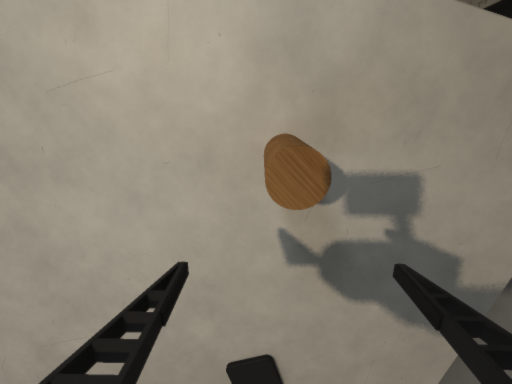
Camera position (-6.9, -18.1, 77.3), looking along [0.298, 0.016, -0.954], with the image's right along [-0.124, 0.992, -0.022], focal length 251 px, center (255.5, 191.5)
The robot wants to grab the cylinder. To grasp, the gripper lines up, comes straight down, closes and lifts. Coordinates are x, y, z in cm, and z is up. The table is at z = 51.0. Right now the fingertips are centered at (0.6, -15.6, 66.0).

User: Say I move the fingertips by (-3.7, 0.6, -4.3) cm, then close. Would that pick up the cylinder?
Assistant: No

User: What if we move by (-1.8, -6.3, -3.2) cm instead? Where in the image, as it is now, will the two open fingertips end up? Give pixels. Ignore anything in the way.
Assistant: (103, 200) and (275, 201)

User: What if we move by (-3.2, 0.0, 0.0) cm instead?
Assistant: (191, 211) and (412, 212)

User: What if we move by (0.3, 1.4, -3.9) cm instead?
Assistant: (224, 240) and (383, 241)

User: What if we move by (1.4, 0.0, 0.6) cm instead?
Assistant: (183, 298) and (391, 301)

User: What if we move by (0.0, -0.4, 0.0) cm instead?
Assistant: (181, 267) and (386, 269)

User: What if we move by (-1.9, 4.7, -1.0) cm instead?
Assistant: (281, 238) and (480, 240)

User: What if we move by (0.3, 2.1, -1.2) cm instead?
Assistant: (230, 264) and (417, 266)
